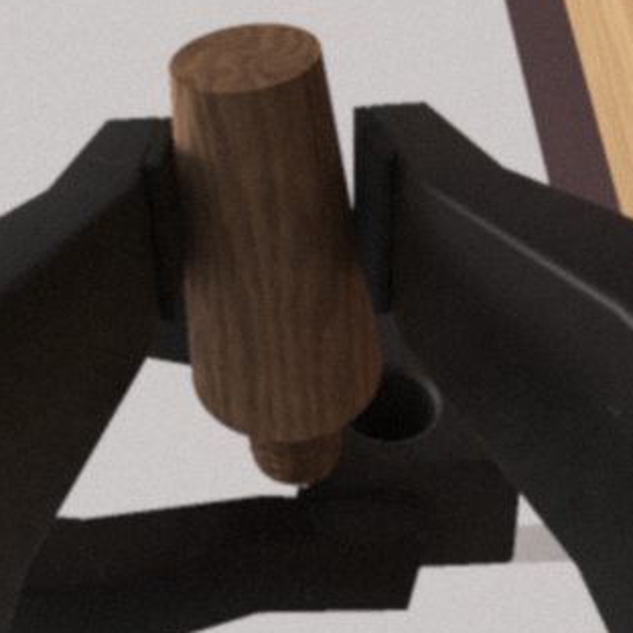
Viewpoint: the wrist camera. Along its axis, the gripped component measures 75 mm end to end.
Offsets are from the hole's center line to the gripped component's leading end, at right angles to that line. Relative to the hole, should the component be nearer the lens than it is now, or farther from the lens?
Farther

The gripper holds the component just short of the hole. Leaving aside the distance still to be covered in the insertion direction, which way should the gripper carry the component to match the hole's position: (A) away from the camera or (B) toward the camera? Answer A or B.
A

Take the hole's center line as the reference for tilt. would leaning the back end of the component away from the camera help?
yes

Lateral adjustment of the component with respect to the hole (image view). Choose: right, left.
Right

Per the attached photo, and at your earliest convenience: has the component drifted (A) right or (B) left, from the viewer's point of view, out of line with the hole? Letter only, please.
B

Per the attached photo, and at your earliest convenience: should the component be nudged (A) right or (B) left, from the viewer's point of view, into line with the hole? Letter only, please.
A
